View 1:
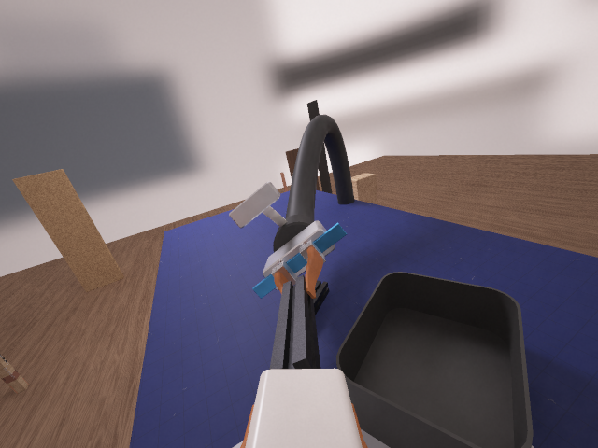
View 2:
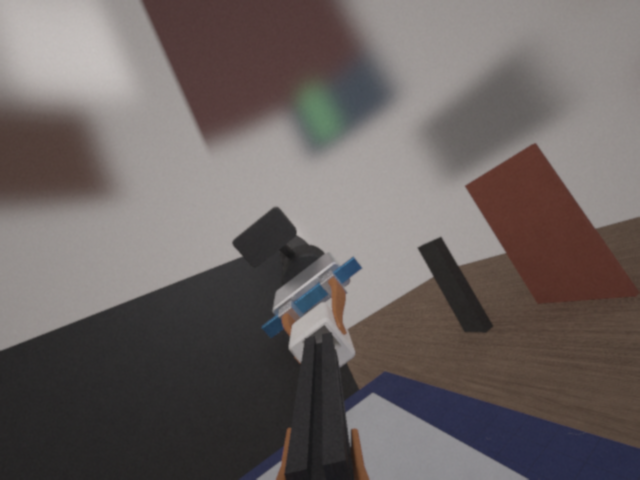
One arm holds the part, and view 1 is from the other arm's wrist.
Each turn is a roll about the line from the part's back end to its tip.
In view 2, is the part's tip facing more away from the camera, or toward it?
away
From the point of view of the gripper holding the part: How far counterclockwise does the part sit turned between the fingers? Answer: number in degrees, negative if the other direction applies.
13
